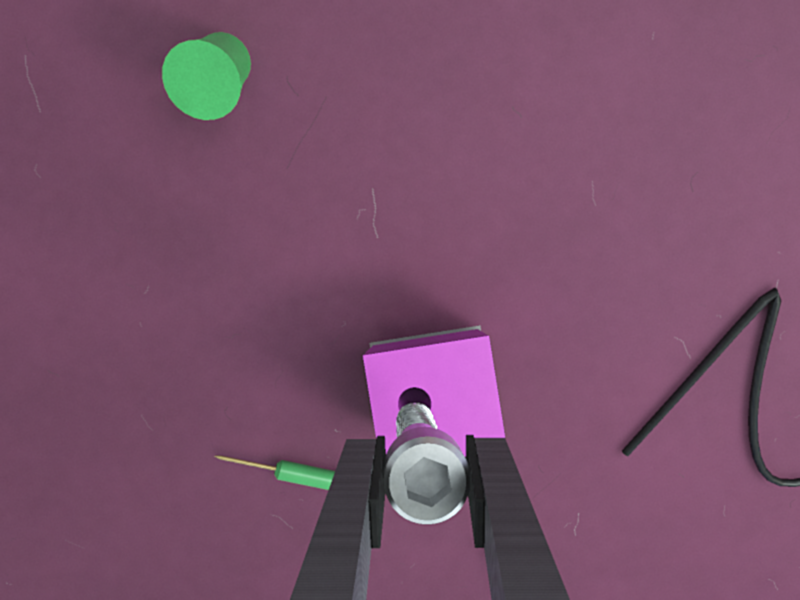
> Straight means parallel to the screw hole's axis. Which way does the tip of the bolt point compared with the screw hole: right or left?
Left

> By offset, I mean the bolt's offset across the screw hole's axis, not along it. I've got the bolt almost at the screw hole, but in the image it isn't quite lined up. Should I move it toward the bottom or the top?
bottom

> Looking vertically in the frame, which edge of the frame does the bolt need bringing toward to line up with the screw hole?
The bottom edge

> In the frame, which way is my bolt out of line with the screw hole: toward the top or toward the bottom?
top
